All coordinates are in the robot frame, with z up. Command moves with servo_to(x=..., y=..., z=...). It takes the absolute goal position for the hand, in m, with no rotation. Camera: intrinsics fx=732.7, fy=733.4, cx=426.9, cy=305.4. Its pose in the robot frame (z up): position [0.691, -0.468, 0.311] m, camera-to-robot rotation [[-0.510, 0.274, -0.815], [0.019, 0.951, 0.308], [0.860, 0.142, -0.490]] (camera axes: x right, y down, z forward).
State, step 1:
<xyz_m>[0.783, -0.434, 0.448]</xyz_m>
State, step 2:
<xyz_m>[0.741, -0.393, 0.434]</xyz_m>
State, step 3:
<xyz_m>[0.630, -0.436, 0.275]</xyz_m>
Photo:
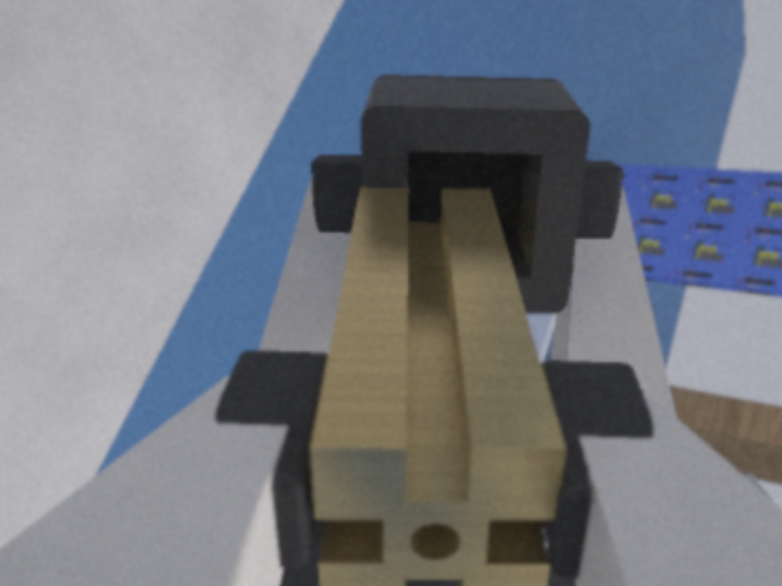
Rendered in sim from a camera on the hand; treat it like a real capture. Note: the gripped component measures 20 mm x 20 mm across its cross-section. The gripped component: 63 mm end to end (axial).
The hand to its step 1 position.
servo_to(x=0.783, y=-0.434, z=0.448)

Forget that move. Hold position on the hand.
servo_to(x=0.630, y=-0.436, z=0.275)
